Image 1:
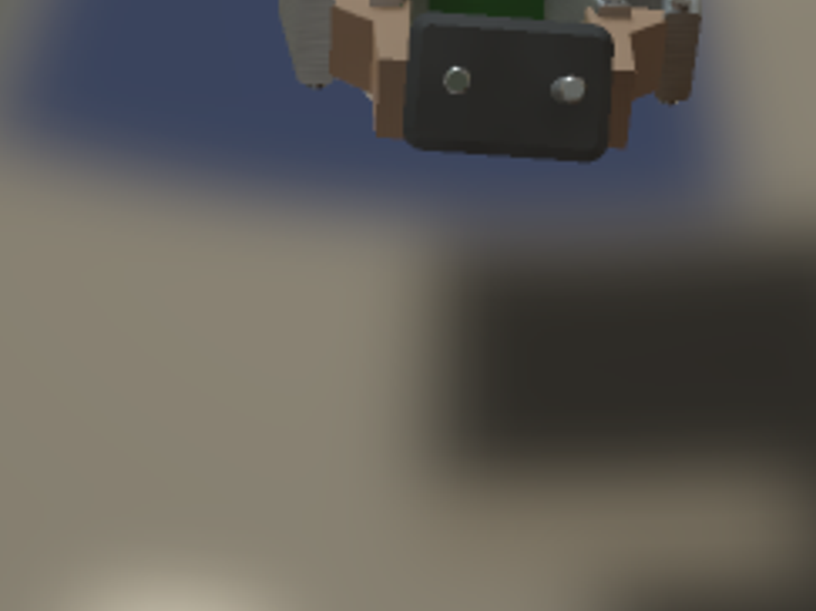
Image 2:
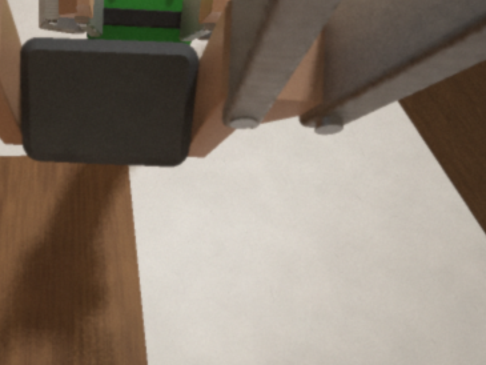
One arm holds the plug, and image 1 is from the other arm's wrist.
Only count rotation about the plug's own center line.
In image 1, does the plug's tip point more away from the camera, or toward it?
Toward

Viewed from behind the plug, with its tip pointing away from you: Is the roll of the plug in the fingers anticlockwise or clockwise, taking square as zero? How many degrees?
2 degrees anticlockwise

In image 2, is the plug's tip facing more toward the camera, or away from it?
Away
